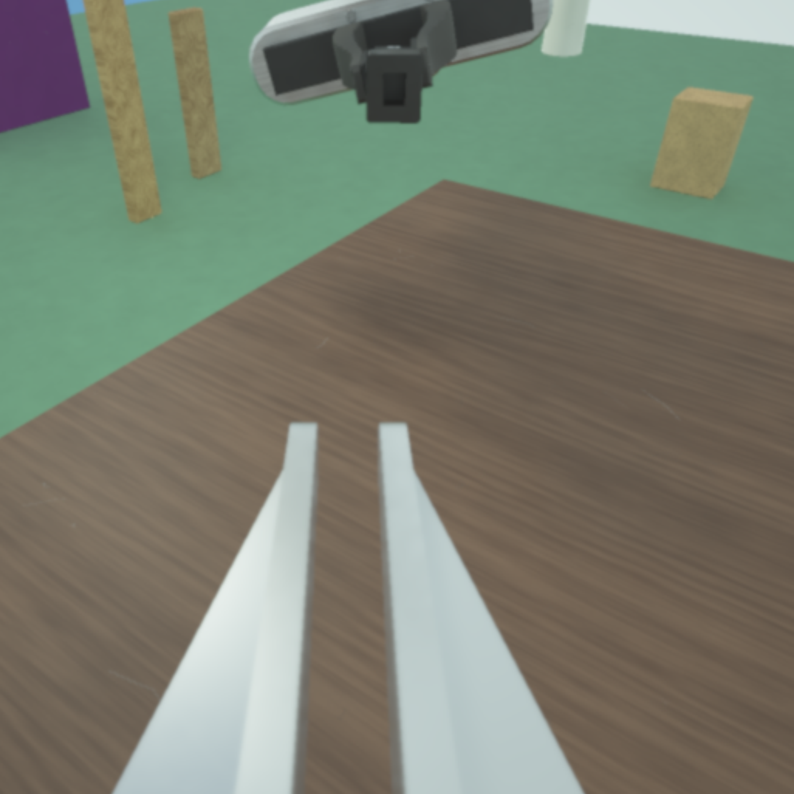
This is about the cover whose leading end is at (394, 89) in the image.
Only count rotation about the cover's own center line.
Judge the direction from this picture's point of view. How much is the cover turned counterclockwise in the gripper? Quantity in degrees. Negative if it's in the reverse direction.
-13
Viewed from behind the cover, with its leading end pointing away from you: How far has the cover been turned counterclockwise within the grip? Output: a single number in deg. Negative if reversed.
+13
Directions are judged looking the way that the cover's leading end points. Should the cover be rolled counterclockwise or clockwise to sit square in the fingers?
Clockwise
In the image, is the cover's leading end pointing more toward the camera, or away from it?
Toward
